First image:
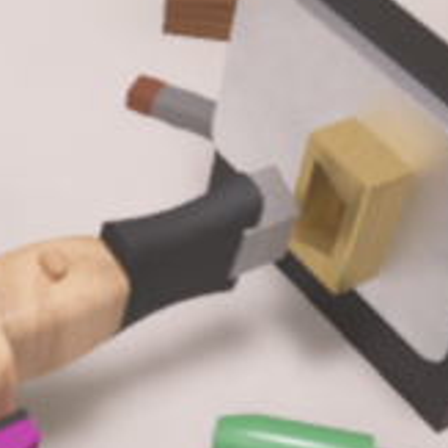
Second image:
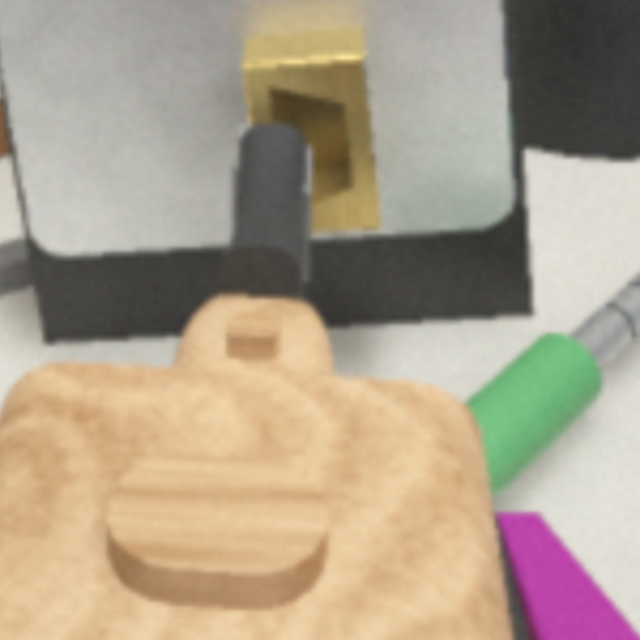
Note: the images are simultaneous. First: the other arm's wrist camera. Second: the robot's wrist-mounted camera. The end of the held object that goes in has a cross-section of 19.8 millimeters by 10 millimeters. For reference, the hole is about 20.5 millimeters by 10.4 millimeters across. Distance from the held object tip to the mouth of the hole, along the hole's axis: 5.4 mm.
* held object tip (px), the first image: (278, 217)
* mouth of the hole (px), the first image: (321, 215)
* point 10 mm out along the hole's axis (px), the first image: (279, 232)
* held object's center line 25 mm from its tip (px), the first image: (169, 259)
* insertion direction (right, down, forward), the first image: [0.85, -0.32, 0.42]
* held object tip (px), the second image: (275, 186)
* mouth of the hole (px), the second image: (312, 149)
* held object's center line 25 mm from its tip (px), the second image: (265, 289)
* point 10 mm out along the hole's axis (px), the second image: (312, 182)
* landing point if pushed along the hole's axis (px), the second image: (277, 168)
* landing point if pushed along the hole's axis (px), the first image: (300, 208)

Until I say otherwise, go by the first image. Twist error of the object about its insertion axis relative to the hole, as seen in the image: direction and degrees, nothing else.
clockwise 7°

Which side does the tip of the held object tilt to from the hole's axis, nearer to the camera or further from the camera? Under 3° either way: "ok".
ok

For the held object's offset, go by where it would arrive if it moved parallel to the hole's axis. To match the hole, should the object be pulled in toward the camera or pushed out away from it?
Pulled in

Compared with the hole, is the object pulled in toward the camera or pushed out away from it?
Pushed out

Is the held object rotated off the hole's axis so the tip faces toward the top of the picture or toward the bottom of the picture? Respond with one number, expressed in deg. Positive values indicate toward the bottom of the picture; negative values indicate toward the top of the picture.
0
